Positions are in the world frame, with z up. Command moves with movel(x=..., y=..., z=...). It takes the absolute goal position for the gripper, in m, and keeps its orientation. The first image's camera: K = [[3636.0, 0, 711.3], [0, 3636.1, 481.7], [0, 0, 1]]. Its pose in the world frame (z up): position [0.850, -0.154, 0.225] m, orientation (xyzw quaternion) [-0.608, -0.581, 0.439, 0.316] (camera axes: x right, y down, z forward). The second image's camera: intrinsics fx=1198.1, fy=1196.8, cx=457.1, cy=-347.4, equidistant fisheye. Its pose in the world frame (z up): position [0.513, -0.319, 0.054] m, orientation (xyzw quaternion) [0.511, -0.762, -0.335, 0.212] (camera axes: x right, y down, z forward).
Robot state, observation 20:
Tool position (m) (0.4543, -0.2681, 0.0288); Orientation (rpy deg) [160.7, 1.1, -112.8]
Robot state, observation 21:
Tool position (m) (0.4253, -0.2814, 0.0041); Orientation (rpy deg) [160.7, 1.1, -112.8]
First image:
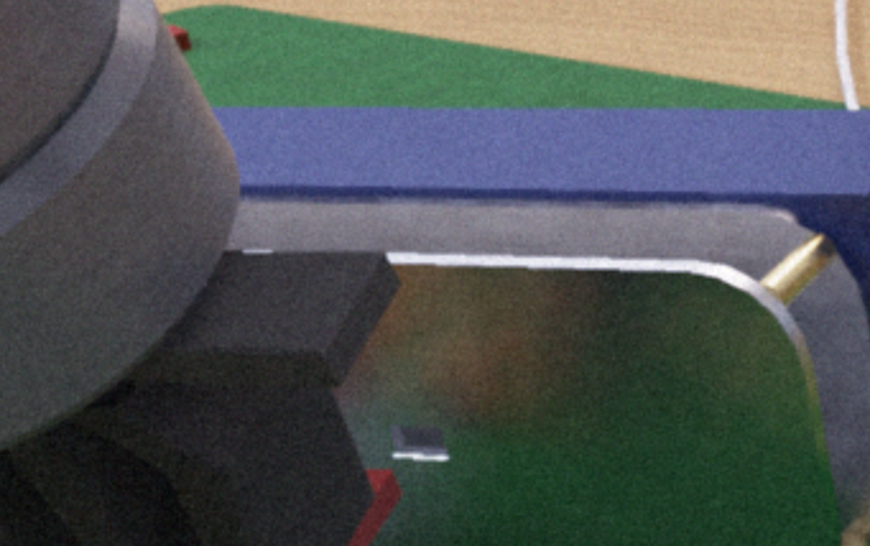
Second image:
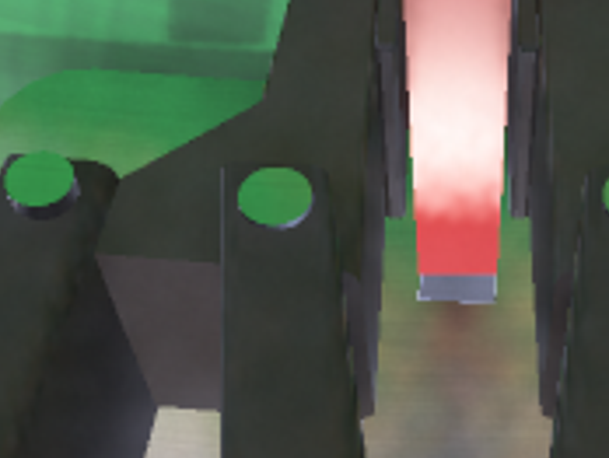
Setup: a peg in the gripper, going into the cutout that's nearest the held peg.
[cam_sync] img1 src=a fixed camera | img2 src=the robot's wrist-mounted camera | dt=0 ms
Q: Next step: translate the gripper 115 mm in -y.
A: movel(x=0.4253, y=-0.3964, z=0.0041)
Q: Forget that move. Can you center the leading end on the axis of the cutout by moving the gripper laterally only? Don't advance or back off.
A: movel(x=0.4253, y=-0.2814, z=0.0041)
